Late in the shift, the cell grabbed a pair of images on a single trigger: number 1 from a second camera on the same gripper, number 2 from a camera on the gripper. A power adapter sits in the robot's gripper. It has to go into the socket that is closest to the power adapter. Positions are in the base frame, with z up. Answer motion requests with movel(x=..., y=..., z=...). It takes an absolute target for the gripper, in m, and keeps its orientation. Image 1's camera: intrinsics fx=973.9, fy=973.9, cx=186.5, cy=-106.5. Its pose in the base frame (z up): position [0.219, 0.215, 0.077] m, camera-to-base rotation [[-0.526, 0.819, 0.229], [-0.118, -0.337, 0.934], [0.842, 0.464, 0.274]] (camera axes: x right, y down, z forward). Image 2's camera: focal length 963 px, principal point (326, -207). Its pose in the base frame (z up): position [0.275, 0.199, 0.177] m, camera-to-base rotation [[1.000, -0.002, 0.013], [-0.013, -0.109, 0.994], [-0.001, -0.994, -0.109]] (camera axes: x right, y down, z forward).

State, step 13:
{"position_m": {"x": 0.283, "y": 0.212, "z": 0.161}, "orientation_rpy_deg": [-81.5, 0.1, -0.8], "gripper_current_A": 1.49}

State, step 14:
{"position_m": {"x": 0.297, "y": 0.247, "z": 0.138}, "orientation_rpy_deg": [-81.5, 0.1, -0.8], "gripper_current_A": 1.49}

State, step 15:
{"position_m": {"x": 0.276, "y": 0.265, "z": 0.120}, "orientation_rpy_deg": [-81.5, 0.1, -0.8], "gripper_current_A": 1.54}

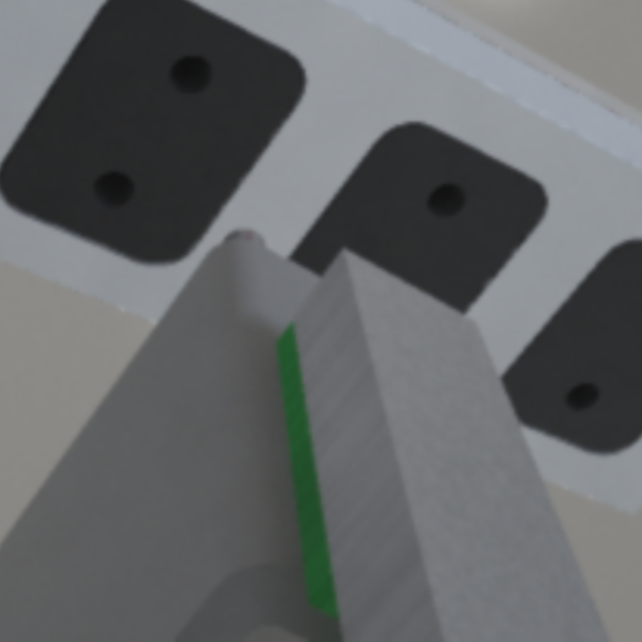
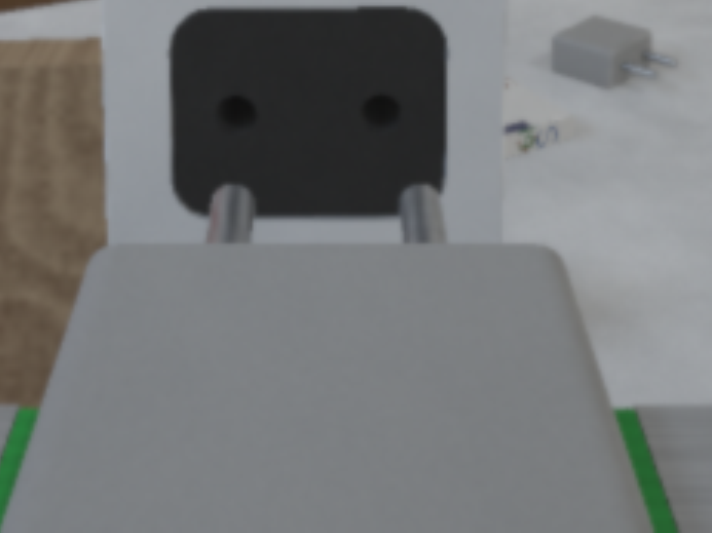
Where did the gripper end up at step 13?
{"x": 0.283, "y": 0.212, "z": 0.161}

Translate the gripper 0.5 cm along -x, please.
movel(x=0.271, y=0.265, z=0.120)
